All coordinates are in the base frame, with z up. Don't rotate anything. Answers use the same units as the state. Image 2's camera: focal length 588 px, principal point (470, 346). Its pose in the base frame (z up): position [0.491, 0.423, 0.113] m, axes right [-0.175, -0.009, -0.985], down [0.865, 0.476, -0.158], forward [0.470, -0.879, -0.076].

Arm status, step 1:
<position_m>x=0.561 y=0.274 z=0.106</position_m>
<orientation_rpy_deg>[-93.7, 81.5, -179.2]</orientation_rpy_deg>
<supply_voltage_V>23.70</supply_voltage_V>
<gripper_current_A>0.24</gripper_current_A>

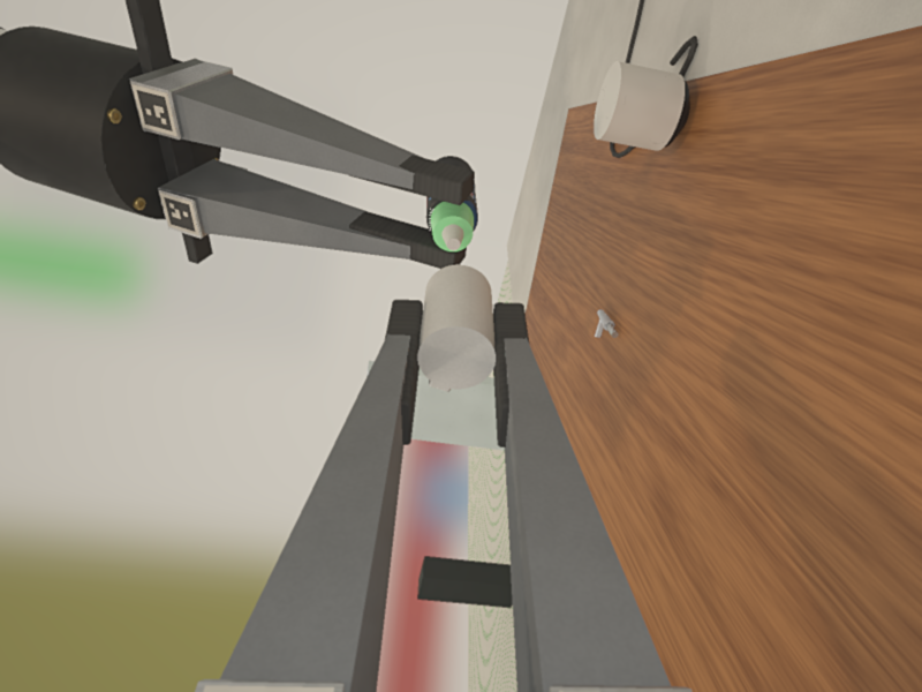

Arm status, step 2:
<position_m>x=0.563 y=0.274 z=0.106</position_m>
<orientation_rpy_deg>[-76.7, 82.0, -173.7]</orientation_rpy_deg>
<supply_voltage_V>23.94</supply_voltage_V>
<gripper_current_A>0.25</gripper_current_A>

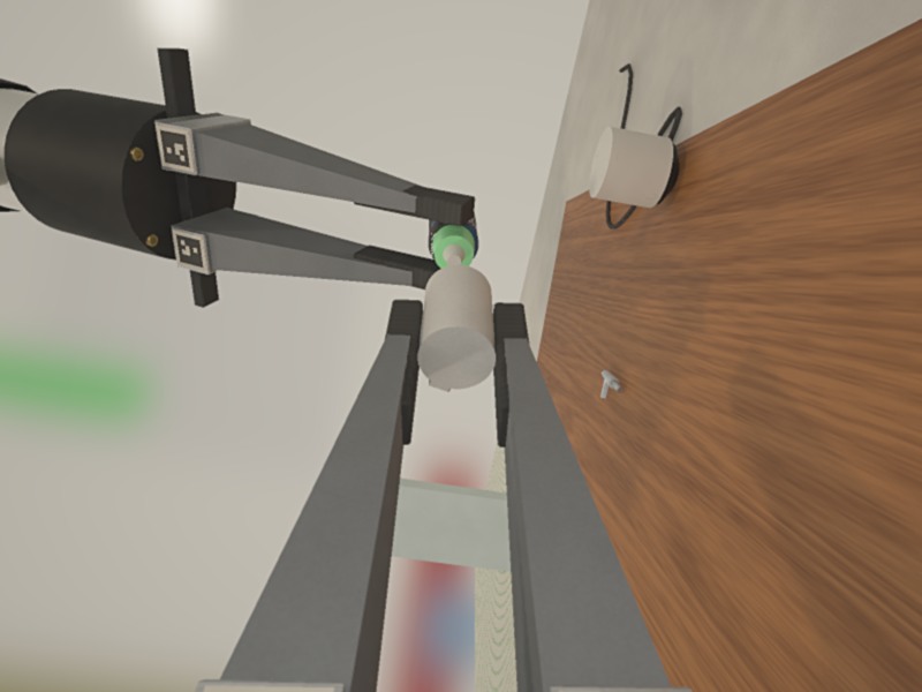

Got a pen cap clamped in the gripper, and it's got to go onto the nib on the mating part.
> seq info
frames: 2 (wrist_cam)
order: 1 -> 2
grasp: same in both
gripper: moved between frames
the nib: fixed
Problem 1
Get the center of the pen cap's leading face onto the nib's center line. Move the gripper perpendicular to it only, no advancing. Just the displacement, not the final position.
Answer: x=0.002 y=0.000 z=0.000
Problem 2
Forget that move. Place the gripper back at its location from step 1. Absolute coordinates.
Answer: x=0.561 y=0.274 z=0.106
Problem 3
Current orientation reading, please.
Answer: [-76.7, 82.0, -173.7]
